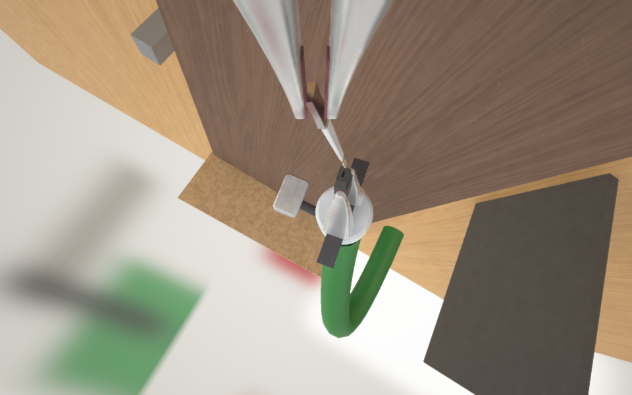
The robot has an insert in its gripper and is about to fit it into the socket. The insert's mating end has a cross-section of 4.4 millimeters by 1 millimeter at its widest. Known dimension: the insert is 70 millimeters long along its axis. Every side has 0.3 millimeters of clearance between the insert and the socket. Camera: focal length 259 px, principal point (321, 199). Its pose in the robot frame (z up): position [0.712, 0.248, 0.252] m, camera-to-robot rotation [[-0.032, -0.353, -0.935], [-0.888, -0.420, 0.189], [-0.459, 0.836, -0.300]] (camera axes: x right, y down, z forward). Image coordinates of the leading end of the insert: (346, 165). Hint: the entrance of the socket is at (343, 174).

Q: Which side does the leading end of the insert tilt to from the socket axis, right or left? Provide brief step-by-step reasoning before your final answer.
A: Leading end at (346, 165)
50 mm back along its center line: (324, 120)
If it were straight, that would be at (347, 126)
The difference has a component of 23.8 px left
At about 2.0 px/mm, that's 23.8 / 2.0 = 11.9 mm
Its back end leans asin(11.9 / 50) = 14° that way, so its leading end points right
Answer: right
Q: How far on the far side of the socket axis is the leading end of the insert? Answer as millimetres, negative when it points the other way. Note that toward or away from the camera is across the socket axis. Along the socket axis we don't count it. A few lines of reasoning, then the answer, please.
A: Leading end at (346, 165), socket at (343, 174)
Gap along the axis ≈ 16.1 mm
Pushed straight in, it lands at (345, 174)
Its miss has a component of 0.1 px towards the camera
Scale that way ≈ 1.27 px/mm
Offset = 0.1 / 1.27 = 0.1 mm
Answer: -0.1
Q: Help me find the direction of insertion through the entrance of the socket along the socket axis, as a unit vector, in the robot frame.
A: [-0.99, 0.00, -0.10]
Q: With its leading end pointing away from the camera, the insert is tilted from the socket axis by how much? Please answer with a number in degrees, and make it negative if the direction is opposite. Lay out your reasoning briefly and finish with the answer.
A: Leading end at (346, 165)
50 mm back along its center line: (324, 120)
If it were straight, that would be at (347, 126)
The difference has a component of 7.3 px away from the camera
At about 1.77 px/mm, that's 7.3 / 1.77 = 4.1 mm
Its back end leans asin(4.1 / 50) = 5° that way, so its leading end points towards the camera
Answer: -5
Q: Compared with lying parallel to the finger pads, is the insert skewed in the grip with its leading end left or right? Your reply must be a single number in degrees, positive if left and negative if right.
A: -19
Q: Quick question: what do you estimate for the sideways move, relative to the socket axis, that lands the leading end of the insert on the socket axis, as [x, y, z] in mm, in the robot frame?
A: [-0.1, 1.6, 0.6]
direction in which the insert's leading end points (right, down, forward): [0.31, 0.34, 0.89]
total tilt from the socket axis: 15°
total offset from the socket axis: 1.8 mm
